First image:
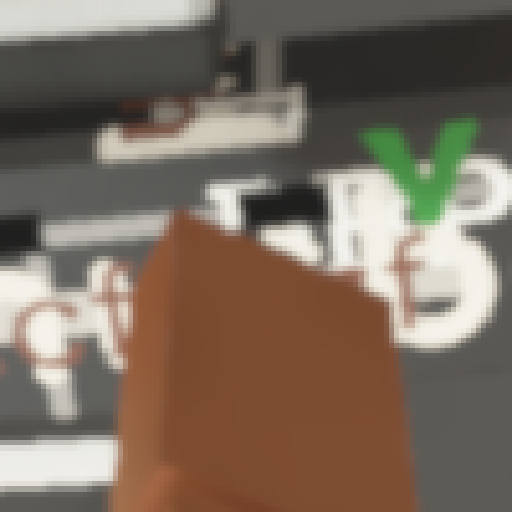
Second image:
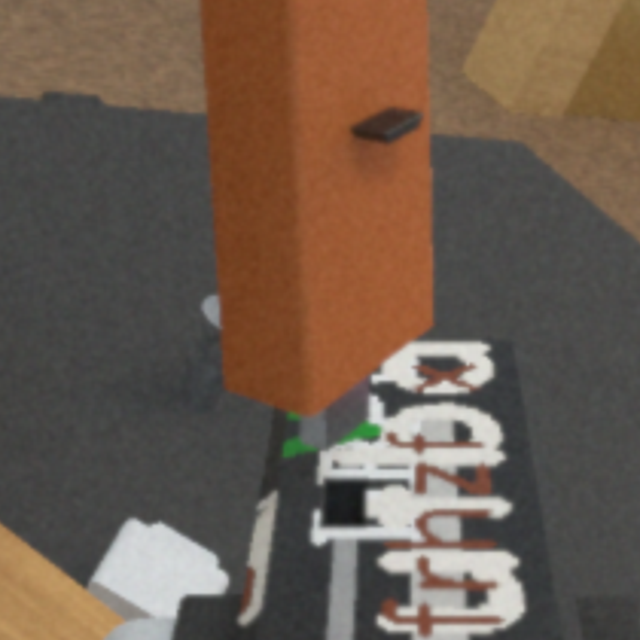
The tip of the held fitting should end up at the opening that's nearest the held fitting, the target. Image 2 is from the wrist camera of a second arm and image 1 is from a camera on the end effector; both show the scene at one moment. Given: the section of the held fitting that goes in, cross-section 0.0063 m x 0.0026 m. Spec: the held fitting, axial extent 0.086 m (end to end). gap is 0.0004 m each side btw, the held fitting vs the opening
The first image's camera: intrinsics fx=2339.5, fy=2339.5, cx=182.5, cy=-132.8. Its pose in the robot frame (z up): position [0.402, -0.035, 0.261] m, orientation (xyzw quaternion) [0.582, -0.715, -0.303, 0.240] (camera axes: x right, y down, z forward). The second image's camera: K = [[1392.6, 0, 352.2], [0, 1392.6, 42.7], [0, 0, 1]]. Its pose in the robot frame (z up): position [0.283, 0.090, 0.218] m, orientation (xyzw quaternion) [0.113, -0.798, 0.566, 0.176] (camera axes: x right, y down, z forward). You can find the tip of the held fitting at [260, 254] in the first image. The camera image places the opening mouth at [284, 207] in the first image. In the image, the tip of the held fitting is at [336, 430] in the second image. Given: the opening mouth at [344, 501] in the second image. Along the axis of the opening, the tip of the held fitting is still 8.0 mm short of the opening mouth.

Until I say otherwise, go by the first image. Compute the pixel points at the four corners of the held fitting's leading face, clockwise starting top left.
[231, 225], [304, 256], [290, 283], [216, 252]

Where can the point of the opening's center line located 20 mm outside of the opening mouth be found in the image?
[287, 339]

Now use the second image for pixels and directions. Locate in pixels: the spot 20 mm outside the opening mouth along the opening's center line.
[338, 288]

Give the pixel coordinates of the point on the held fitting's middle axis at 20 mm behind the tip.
[326, 205]

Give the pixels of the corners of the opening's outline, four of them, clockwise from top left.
[325, 477], [365, 477], [363, 527], [321, 527]

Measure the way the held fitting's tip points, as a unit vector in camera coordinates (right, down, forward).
[0.03, 0.96, 0.26]

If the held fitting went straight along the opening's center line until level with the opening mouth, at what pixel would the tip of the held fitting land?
[338, 515]

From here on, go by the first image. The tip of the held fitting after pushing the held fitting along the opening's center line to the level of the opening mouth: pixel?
[260, 205]

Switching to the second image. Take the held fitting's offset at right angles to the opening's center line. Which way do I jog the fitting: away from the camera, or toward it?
away

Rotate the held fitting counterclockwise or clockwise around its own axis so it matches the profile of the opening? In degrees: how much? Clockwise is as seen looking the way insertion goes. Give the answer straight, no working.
32.7° counterclockwise
